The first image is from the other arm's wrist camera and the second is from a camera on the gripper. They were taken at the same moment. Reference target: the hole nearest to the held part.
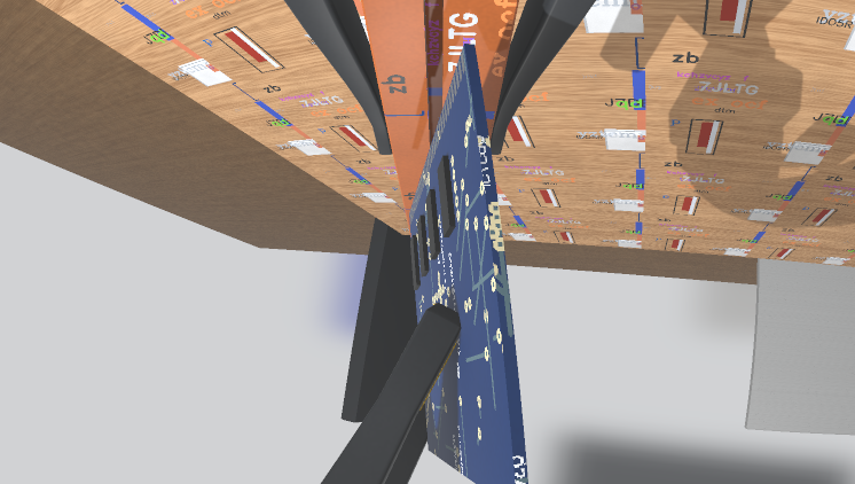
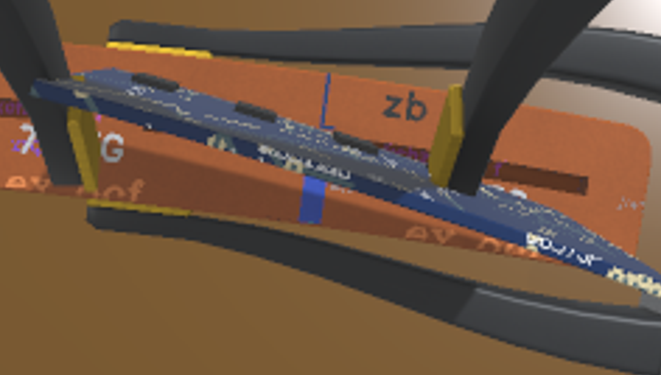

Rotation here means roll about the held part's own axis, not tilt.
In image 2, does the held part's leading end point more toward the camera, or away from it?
Away
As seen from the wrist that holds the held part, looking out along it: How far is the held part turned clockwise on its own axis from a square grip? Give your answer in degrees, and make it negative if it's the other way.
15.8
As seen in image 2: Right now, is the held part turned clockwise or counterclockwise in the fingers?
Clockwise
